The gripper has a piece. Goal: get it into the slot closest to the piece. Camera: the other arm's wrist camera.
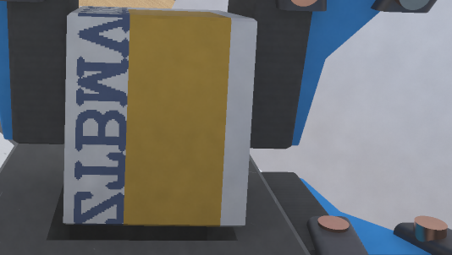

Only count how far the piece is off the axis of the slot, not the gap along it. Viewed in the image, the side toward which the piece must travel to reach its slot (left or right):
Left
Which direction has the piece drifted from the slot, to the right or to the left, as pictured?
It has drifted to the right.
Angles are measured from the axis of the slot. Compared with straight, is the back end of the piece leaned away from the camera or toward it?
Away from the camera
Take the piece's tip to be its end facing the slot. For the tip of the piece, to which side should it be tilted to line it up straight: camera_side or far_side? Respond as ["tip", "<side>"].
["tip", "far_side"]
